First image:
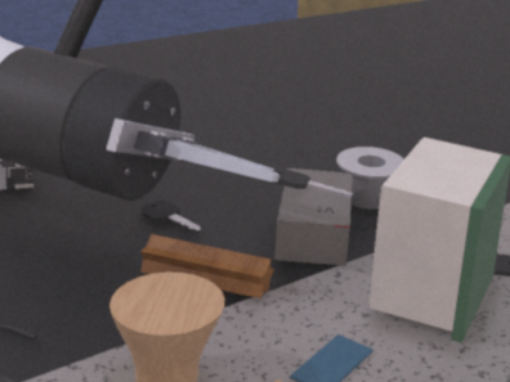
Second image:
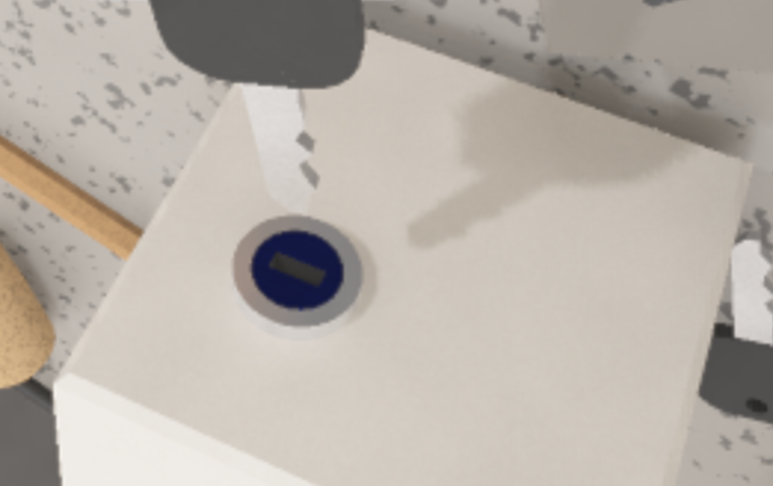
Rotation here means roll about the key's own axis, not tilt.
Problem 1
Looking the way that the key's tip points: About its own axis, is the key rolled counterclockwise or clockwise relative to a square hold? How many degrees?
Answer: Clockwise, 15.1 deg
